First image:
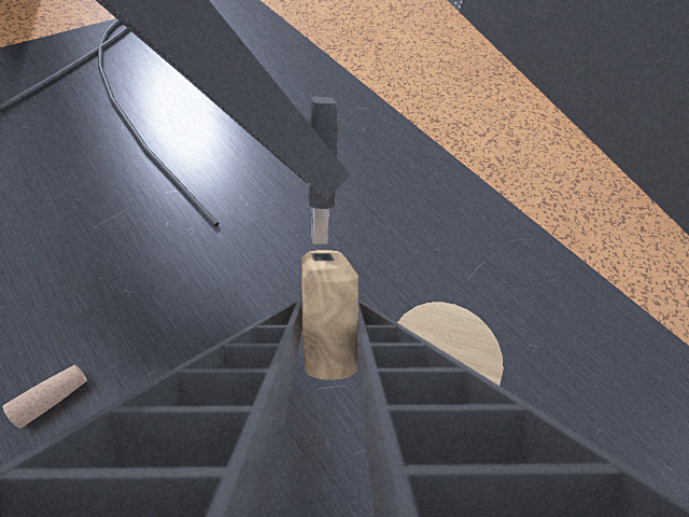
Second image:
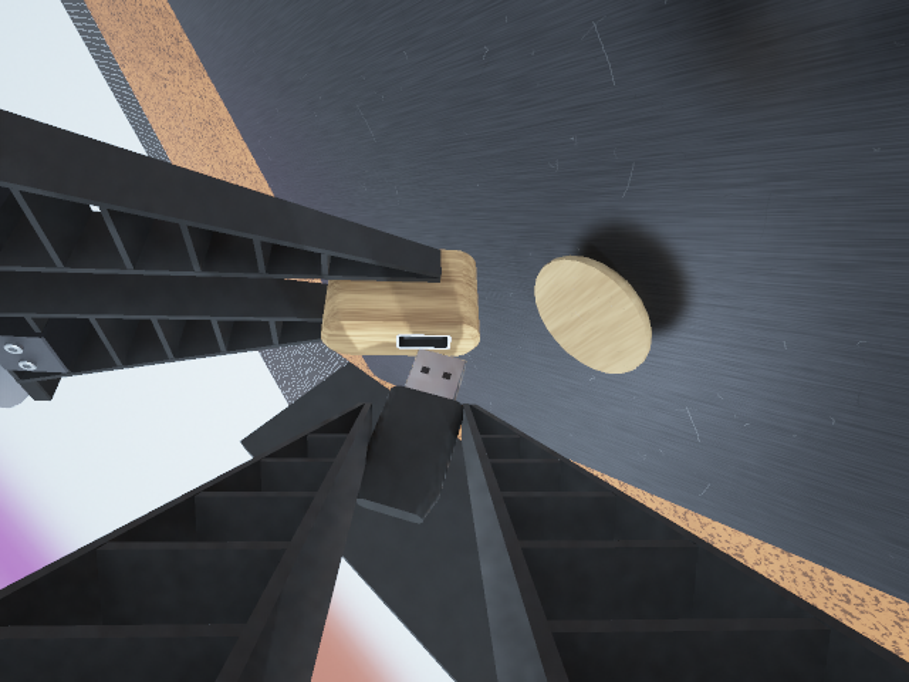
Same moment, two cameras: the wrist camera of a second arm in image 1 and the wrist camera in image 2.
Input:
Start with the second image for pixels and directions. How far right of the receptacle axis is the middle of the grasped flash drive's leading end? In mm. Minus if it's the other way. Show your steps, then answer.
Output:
Tip at [442, 358], receptacle at [423, 341]
Gap along the axis ≈ 5.5 mm
Pushed straight in, it lands at [442, 340]
Its miss has a component of 18.9 px right
Scale that way ≈ 3.99 px/mm
Offset = 18.9 / 3.99 = 4.7 mm
=> 4.7

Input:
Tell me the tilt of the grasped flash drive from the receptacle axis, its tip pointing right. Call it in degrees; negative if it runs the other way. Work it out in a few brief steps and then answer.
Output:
Tip at [442, 358]
30 mm back along its center line: [403, 470]
If it were straight, that would be at [443, 475]
The difference has a component of 40.1 px left
At about 4.66 px/mm, that's 40.1 / 4.66 = 8.6 mm
Its rear end leans asin(8.6 / 30) = 17° that way, so its tip points right
=> 17

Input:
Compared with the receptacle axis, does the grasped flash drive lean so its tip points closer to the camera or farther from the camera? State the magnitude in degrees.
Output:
closer, 1°
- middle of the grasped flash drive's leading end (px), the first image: [319, 236]
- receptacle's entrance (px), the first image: [322, 257]
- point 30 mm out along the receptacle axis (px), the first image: [322, 152]
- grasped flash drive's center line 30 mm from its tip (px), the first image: [322, 135]
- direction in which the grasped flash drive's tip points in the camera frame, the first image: [-0.06, 0.89, 0.44]
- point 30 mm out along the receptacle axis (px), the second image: [421, 452]
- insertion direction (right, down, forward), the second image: [-0.02, -0.81, 0.58]
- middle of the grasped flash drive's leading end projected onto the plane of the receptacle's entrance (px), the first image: [319, 254]

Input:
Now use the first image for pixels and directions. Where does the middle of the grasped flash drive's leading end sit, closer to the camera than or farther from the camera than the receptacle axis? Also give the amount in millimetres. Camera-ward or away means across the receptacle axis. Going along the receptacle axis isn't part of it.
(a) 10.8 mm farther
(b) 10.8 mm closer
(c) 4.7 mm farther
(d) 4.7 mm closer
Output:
c

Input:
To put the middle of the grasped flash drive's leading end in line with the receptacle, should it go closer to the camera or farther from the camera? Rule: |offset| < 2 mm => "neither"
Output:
closer
